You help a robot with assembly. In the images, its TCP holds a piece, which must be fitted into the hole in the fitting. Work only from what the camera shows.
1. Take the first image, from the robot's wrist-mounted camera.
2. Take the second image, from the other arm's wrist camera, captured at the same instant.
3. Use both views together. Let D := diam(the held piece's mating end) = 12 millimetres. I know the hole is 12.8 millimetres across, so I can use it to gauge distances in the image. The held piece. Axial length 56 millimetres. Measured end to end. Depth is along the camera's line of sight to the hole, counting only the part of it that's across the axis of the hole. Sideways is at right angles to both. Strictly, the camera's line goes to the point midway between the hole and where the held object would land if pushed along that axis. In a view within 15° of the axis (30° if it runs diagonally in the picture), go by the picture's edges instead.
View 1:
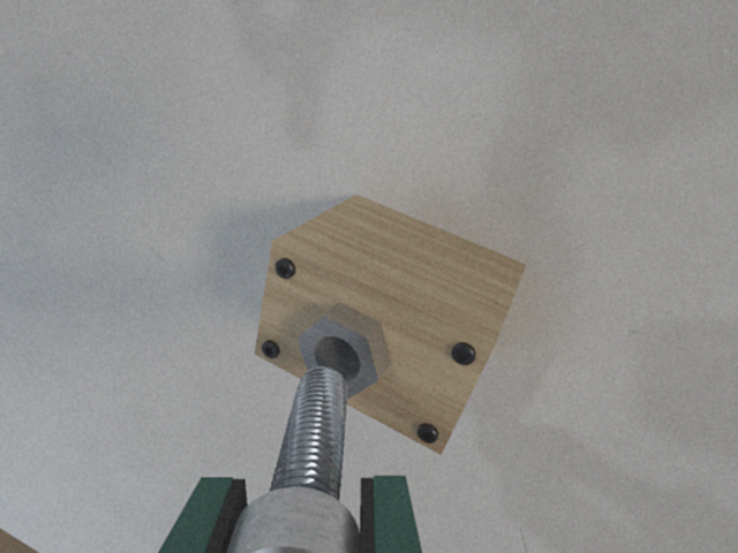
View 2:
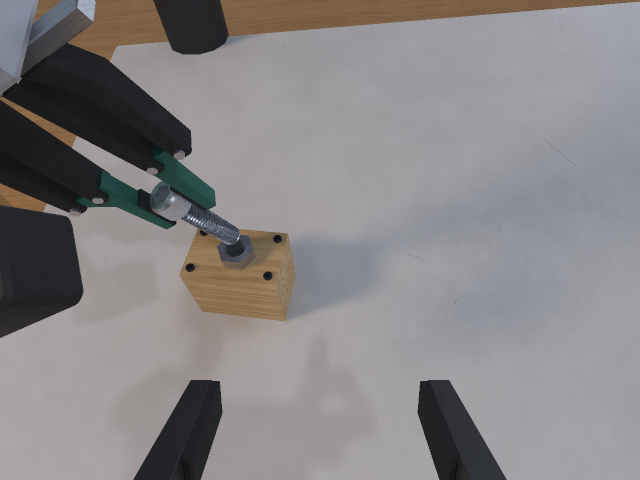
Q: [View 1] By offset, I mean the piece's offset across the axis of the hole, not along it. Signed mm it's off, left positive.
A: -2.0 mm
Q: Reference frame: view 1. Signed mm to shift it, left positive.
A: 2.0 mm
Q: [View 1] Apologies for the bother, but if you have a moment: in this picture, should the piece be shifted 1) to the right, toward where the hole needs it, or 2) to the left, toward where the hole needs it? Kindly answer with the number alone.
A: 2
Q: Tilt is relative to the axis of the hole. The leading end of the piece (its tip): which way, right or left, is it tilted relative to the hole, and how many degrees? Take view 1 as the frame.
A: Left, 15.0°
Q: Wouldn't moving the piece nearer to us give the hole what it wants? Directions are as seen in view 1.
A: Yes
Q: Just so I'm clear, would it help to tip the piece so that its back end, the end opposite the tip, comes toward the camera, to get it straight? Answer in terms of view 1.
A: No
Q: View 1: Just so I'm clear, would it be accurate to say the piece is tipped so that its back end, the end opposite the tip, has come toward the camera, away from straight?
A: Yes
